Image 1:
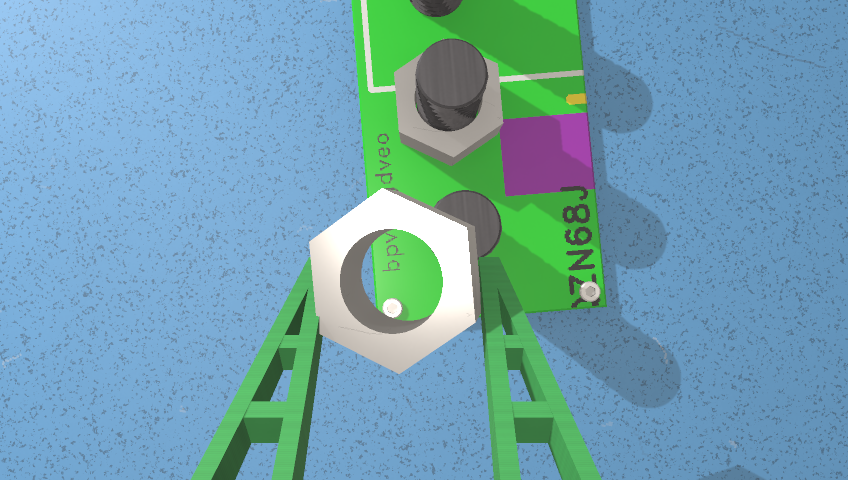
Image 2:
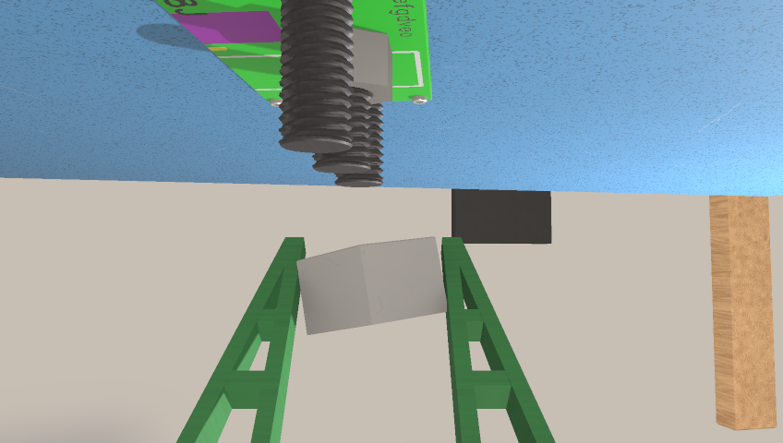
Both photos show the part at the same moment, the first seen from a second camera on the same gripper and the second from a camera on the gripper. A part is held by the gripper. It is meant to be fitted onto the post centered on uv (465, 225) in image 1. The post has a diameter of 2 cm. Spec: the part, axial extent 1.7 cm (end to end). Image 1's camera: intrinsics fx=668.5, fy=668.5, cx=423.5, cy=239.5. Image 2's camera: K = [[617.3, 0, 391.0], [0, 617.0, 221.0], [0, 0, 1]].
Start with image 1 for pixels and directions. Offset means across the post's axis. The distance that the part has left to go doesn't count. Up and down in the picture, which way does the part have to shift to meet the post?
Up
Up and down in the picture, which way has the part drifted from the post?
Down
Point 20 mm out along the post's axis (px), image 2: (315, 222)
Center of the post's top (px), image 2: (316, 147)
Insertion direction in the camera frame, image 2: [0.00, -1.00, 0.06]
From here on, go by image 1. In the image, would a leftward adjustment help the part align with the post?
No
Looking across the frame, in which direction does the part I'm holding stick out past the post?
To the left.
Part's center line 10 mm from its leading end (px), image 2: (376, 293)
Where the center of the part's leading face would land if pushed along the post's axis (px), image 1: (409, 274)
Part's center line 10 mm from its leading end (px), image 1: (397, 278)
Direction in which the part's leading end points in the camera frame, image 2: [-0.16, -0.98, 0.15]
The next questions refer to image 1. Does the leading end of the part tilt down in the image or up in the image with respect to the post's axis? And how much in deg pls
5° up
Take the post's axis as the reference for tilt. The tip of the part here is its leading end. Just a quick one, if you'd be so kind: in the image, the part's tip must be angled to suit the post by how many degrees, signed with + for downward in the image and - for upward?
+5°
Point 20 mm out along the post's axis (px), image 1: (470, 219)
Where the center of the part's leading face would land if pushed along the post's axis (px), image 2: (370, 137)
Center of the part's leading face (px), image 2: (370, 251)
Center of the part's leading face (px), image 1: (406, 274)
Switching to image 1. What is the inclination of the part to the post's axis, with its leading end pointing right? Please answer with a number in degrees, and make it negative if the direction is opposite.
+9
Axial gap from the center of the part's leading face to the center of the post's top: 28 mm
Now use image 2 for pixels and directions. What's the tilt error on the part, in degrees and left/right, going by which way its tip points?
9° left
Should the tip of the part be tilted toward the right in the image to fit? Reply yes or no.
yes
